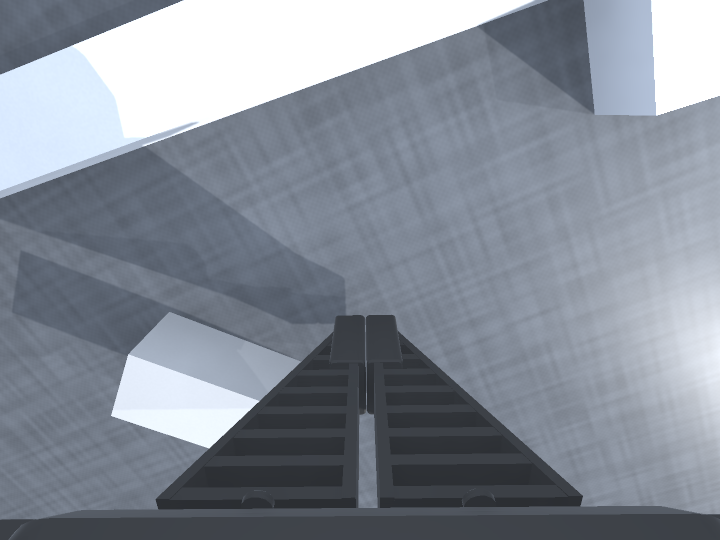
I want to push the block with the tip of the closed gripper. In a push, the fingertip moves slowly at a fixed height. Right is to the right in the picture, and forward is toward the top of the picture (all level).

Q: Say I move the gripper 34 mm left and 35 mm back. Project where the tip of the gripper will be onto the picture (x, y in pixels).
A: (274, 419)

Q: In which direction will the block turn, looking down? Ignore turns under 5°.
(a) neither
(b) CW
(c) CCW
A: b

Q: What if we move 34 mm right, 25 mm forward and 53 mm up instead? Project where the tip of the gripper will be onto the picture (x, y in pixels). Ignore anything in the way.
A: (550, 375)

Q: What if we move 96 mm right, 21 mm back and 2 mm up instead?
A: (636, 394)
